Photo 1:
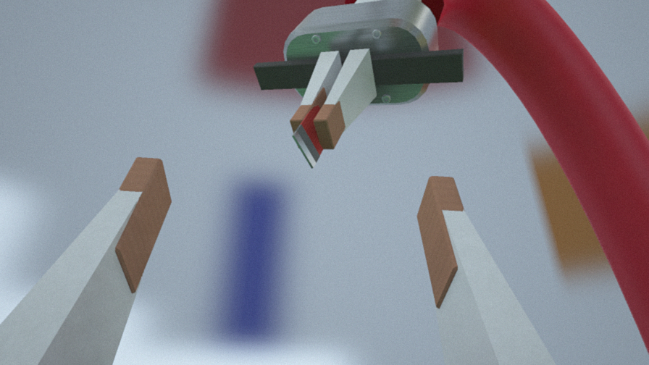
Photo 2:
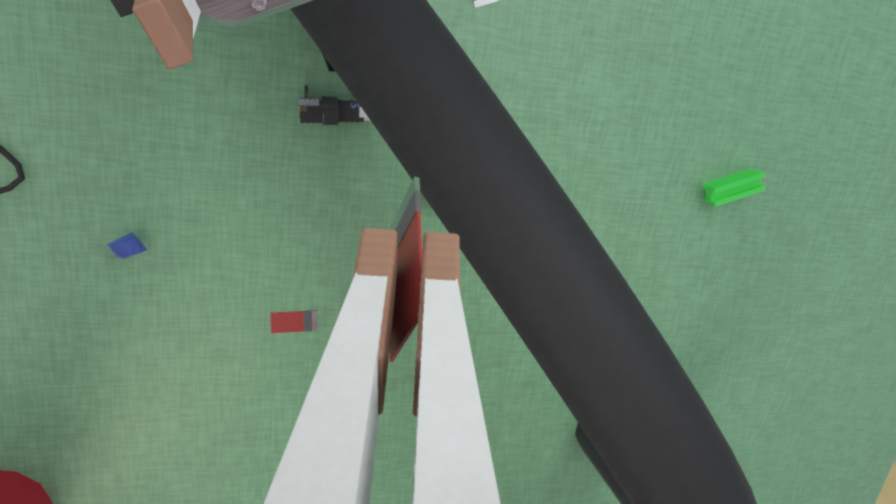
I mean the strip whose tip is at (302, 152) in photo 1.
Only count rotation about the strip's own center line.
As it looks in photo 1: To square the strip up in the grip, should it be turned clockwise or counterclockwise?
clockwise
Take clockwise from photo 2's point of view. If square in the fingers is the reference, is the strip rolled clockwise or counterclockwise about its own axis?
clockwise
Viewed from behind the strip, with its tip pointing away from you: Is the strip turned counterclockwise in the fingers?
no
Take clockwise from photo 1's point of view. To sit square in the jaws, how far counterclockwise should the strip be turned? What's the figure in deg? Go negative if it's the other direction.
-19
